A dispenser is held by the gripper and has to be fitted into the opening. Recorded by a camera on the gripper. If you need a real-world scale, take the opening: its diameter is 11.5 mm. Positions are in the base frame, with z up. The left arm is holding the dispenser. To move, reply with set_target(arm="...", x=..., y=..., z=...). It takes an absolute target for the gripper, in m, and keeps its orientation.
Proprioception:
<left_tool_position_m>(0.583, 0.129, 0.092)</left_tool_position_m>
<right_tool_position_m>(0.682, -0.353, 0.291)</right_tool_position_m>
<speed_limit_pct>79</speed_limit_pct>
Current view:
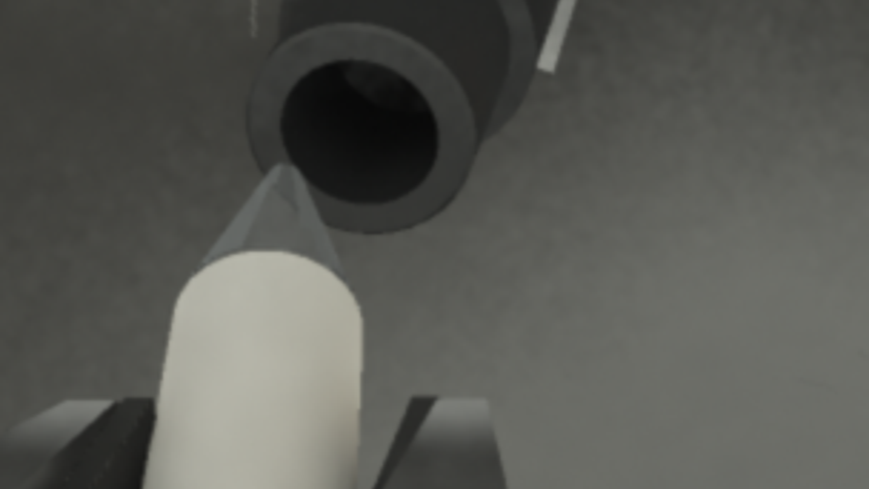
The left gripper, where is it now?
(0.583, 0.129, 0.092)
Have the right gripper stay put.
set_target(arm="right", x=0.682, y=-0.353, z=0.291)
